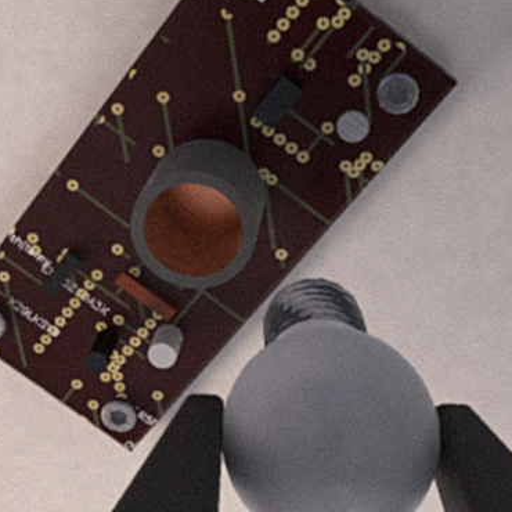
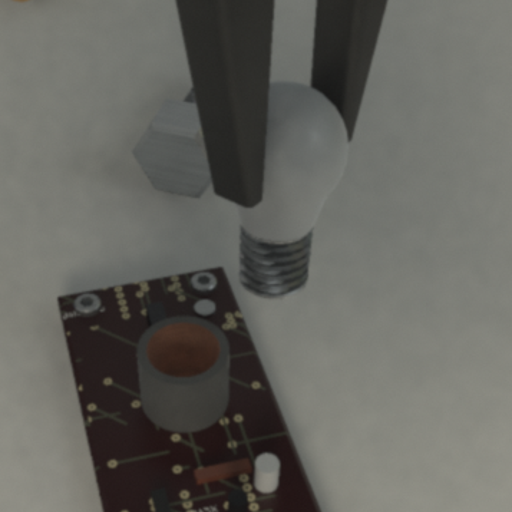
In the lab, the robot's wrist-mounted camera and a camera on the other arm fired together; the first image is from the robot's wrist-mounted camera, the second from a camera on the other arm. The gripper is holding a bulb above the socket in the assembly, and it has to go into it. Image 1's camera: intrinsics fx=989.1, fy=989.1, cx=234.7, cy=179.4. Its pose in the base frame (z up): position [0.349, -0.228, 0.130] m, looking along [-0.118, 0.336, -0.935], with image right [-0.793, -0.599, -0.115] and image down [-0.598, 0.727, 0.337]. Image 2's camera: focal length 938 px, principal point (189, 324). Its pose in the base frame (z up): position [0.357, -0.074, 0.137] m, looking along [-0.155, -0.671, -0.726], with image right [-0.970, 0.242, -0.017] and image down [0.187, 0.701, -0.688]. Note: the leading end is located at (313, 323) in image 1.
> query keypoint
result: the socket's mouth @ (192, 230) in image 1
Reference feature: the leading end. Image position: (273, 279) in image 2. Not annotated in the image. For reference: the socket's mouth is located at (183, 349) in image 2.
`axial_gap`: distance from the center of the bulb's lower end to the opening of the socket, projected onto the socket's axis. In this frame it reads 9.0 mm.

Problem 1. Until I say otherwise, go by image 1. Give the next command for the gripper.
Tilt the bulb's tail end 5 degrees to the left and 5 degrees further from the camera, pivoting on its leading end. Move the bulb 16.7 mm to the left and 3.9 mm nearer to the camera. Then slide it straight in.
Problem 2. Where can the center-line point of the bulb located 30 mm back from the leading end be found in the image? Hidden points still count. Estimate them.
(333, 466)
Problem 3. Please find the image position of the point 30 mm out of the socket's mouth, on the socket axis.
(144, 350)
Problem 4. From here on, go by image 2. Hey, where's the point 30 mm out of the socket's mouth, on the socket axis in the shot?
(178, 213)
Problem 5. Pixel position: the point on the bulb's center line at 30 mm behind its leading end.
(283, 118)
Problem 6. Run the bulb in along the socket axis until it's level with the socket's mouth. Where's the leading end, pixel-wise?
(270, 316)
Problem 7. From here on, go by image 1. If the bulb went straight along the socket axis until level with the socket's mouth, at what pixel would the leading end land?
(316, 289)
